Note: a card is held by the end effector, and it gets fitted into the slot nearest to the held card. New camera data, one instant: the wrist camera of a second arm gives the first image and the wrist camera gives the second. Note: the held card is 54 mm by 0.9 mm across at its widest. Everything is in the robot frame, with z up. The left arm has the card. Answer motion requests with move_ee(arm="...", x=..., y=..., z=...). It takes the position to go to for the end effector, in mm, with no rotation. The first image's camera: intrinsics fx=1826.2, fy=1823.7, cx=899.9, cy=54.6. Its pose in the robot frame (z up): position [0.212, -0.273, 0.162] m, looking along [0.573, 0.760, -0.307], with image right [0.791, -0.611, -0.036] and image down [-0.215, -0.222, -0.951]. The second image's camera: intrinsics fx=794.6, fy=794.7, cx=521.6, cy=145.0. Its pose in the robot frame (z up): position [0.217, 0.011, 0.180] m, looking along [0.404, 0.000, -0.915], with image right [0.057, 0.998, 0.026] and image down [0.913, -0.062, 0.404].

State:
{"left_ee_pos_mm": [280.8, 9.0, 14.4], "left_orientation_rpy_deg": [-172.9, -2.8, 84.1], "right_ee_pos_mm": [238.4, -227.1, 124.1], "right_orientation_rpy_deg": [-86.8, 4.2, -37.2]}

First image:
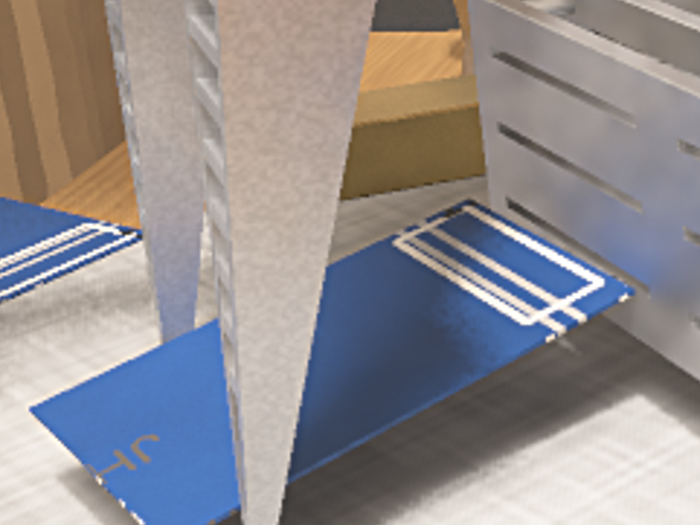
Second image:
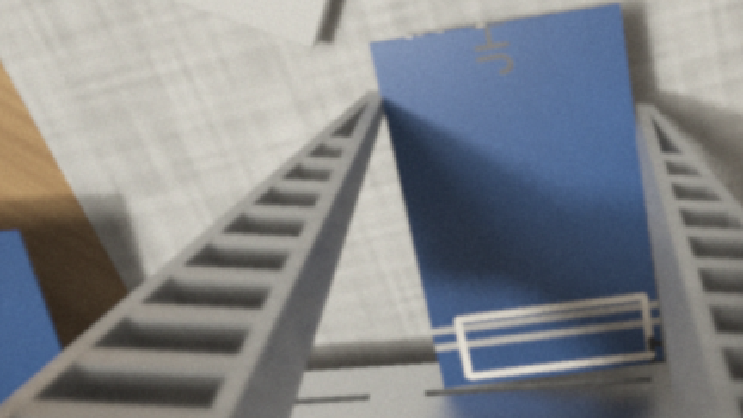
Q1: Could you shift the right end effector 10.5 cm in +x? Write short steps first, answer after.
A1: Now at [238.4, -227.1, 124.1]
Move by [105.0, 0.0, 0.0]
x: 238.4 + 105.0 = 343.4
y: -227.1 + 0.0 = -227.1
z: 124.1 + 0.0 = 124.1
Answer: move_ee(arm="right", x=343.4, y=-227.1, z=124.1)
